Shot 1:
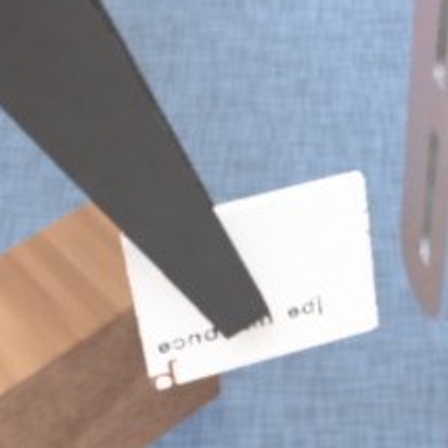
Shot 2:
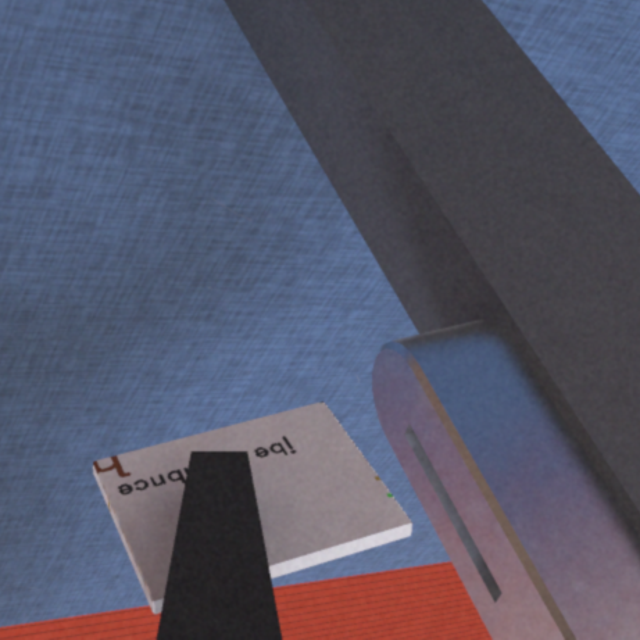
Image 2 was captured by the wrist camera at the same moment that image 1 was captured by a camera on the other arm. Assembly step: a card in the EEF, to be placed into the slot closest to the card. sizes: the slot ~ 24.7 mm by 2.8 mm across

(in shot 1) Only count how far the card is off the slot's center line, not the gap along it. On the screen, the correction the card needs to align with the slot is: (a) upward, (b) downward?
(a) upward
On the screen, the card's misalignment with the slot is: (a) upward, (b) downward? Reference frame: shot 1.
(b) downward
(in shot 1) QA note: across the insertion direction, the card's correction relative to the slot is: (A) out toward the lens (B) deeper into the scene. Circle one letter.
A
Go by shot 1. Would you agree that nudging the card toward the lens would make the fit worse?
No
